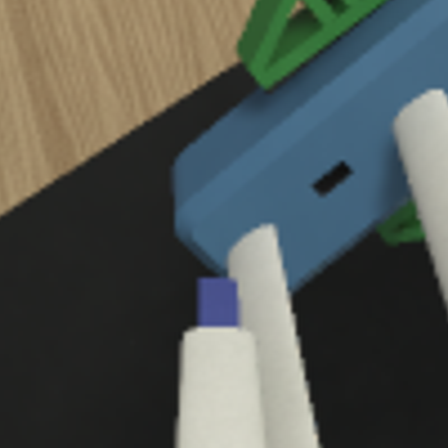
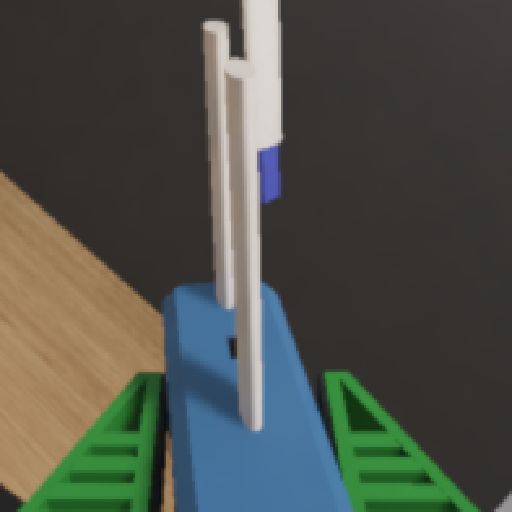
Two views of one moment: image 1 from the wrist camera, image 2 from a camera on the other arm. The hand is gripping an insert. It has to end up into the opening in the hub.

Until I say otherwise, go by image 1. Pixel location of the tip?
(218, 283)

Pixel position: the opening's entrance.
(332, 178)

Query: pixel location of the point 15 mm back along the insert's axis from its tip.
(219, 369)

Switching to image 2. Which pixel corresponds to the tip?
(268, 198)

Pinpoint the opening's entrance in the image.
(236, 346)

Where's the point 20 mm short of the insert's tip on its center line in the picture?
(263, 85)

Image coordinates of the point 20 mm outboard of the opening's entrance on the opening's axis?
(232, 225)

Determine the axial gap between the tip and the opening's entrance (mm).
17.5

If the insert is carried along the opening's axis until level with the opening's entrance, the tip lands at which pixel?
(271, 293)

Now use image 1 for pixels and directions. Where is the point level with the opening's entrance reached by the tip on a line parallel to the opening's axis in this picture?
(211, 205)

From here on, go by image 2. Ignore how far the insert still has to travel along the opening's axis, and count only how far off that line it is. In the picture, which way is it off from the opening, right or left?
right

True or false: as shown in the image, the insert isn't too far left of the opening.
True

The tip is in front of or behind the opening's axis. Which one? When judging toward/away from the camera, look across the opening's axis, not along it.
Behind

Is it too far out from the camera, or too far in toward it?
Too far out from the camera, 15.5 mm.

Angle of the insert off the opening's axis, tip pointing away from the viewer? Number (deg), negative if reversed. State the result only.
-3

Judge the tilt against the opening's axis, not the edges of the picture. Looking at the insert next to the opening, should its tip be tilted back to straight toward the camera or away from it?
Its tip should be tilted back away from the camera.

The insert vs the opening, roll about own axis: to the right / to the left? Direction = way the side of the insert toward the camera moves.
Left
